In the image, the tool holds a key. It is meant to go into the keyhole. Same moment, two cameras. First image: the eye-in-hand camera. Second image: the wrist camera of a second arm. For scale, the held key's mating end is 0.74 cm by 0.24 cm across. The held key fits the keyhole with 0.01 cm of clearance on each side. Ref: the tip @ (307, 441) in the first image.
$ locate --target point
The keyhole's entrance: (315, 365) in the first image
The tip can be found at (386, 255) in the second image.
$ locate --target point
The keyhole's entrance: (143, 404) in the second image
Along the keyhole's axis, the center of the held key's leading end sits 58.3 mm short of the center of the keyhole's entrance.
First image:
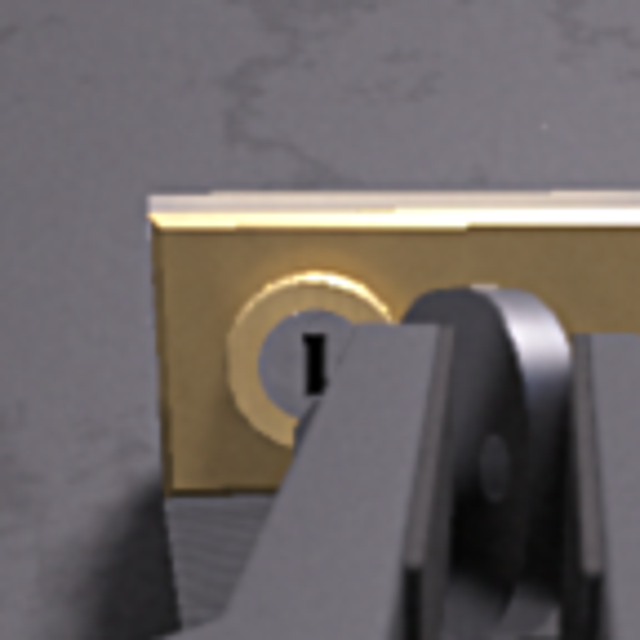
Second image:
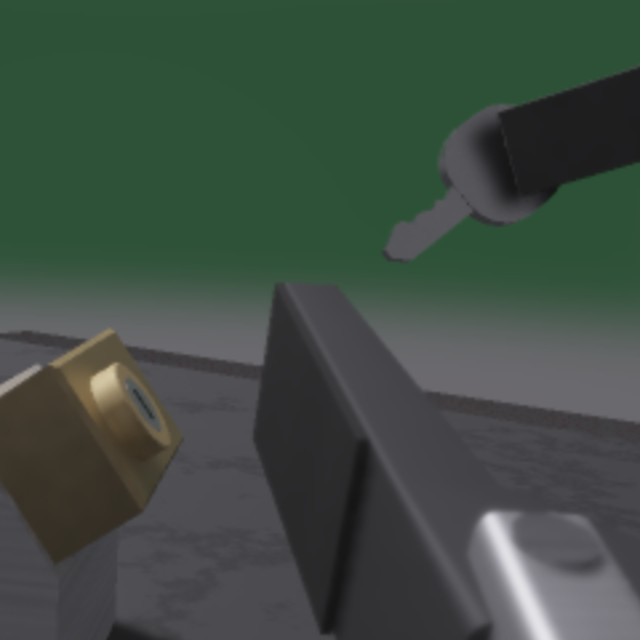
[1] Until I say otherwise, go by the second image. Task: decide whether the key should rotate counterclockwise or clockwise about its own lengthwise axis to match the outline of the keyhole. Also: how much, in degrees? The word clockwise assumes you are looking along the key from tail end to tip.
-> Counterclockwise, 3 degrees
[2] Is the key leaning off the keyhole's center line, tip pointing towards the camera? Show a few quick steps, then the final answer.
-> If it were straight, the key would be seen about 92° from end-on
It's seen about 113° from end-on
Its tail end leans 113 - 92 = 21° away from the camera, so its tip points towards the camera
Answer: Yes
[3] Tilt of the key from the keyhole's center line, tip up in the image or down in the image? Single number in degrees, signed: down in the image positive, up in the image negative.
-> +6
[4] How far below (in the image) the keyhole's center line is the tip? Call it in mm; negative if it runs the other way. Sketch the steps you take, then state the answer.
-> Tip at (386, 255), keyhole at (143, 404)
Gap along the axis ≈ 58.3 mm
Pushed straight in, it lands at (144, 406)
Its miss has a component of 2.8 px down in the image
Scale that way ≈ 4.72 px/mm
Offset = 2.8 / 4.72 = 0.6 mm
Answer: +0.6
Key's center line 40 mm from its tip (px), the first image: (537, 469)
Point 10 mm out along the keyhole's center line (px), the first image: (314, 374)
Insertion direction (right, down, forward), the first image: [-0.16, -0.14, 0.98]
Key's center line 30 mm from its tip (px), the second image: (497, 167)
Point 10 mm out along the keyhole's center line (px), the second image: (182, 379)
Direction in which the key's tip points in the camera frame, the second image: [-0.79, 0.60, -0.12]
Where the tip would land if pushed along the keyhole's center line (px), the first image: (315, 370)
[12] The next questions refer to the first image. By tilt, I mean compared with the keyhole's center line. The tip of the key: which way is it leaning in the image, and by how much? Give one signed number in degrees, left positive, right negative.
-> 21°
